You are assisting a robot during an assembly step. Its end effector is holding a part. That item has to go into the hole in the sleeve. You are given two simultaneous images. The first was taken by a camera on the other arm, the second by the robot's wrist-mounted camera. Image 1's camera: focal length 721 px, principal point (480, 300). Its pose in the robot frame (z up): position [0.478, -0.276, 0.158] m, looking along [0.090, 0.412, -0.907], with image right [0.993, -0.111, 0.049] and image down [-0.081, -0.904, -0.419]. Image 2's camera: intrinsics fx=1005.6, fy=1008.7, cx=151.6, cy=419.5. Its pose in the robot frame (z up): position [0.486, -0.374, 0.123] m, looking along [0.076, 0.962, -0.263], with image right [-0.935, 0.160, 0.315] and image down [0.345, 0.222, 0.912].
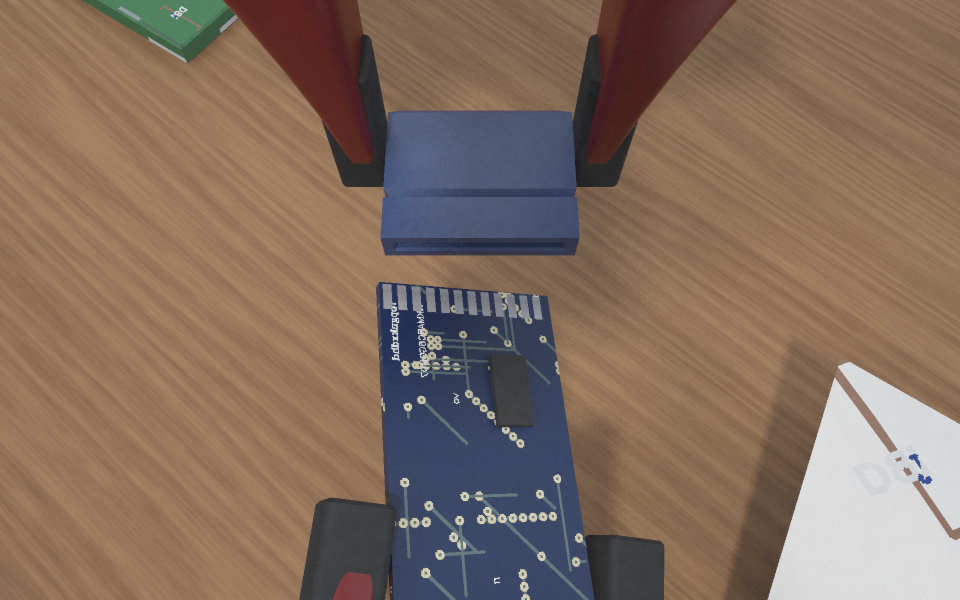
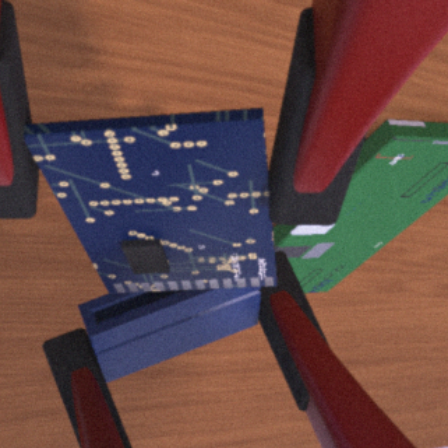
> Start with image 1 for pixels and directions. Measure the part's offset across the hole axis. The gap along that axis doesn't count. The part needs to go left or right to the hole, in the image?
Right

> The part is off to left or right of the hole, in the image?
Left

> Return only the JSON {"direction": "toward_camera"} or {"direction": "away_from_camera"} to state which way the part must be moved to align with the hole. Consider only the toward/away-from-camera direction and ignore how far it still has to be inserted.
{"direction": "away_from_camera"}

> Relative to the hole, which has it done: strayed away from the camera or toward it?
toward

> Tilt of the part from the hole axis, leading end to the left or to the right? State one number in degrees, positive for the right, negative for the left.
-6

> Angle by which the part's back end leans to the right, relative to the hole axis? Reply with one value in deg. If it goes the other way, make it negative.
+6

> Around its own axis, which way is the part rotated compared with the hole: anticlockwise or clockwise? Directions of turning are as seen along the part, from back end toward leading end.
clockwise

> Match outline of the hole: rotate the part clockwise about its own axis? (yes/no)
no

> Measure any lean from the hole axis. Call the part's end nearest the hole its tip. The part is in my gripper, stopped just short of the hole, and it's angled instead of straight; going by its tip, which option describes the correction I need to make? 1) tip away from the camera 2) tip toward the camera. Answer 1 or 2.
2

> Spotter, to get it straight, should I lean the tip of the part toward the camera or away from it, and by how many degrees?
Toward the camera, 2°
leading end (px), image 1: (465, 290)
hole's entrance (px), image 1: (480, 247)
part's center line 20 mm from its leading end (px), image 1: (479, 431)
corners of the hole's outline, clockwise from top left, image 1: (395, 244), (564, 244), (563, 249), (396, 249)
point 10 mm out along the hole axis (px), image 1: (480, 308)
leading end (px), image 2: (191, 284)
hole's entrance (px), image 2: (170, 287)
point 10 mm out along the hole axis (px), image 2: (166, 260)
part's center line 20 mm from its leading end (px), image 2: (175, 230)
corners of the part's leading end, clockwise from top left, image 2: (109, 283), (276, 276), (276, 286), (109, 293)
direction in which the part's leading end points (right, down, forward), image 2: [0.15, 0.22, 0.96]
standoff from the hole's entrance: 9.4 mm
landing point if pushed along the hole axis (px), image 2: (193, 309)
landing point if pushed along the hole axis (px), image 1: (465, 231)

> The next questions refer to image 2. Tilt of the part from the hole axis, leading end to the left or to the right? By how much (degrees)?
5 degrees right

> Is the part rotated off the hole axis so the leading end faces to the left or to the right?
right
